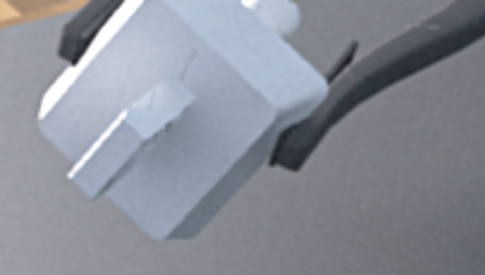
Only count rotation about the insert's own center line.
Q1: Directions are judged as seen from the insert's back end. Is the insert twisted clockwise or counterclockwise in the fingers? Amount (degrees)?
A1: counterclockwise, 18.7°

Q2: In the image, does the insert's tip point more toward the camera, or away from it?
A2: toward
